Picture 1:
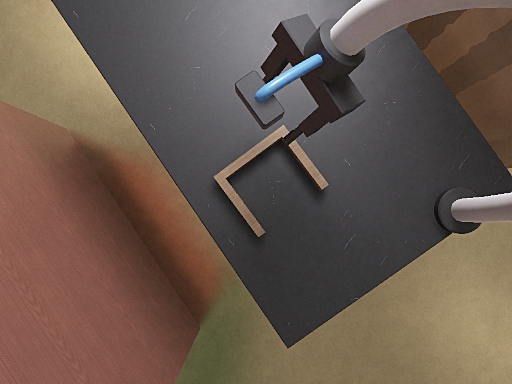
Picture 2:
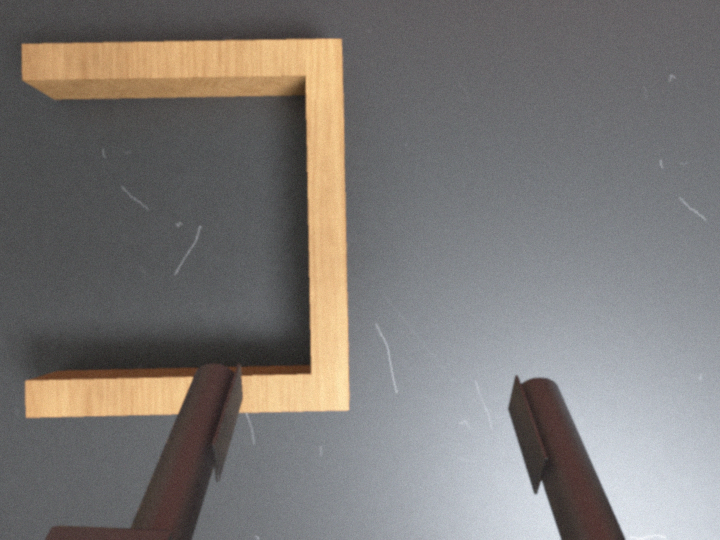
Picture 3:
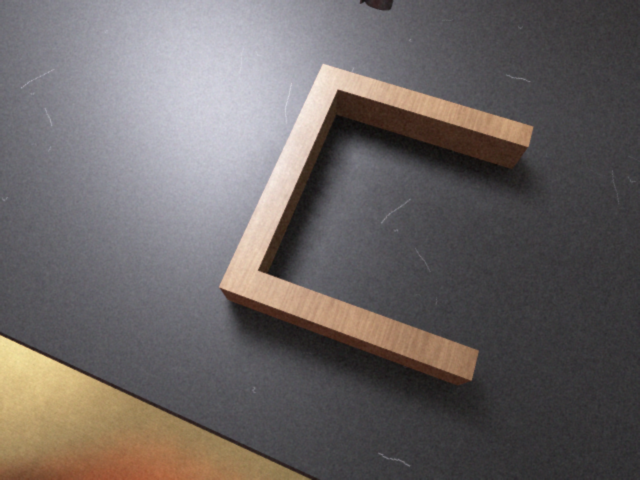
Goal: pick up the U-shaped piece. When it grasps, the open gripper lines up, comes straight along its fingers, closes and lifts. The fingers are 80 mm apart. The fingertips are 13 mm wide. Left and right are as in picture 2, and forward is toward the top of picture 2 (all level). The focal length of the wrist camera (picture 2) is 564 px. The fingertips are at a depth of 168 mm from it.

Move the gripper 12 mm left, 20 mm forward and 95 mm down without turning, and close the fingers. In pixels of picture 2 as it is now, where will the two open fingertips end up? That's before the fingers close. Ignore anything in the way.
(257, 300) and (429, 307)

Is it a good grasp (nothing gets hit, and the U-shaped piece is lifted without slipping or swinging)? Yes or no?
Yes

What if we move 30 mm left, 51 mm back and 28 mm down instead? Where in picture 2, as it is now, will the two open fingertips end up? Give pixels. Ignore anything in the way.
(170, 516) and (402, 525)

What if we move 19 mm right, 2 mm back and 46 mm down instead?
(316, 365) and (527, 374)

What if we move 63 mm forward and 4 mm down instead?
(245, 170) and (506, 181)

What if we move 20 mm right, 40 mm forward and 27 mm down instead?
(317, 250) and (547, 260)
